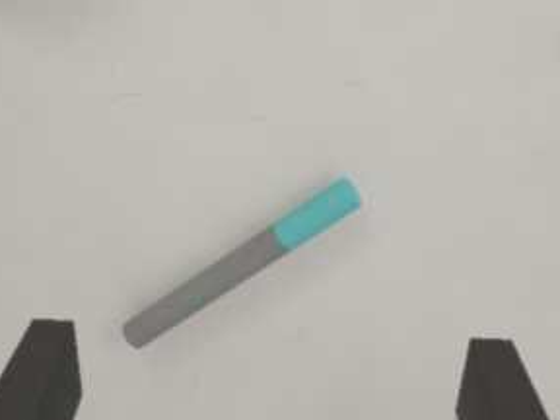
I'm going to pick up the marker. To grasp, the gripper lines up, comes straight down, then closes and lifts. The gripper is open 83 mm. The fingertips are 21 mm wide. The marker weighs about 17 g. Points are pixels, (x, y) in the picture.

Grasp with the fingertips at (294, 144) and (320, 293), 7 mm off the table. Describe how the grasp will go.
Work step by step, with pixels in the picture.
Way in: clear.
The fingers overlap it by 9 mm from their tips.
Width at the pads: 28 mm
Once gripped, the pads press on it head-on.
Weight: about 17 g
Center of mass: (236, 267), 43 mm horizontally from the middle of where it's gripped
The pads can hold that.
Answer: It's held firmly, and lifts cleanly.
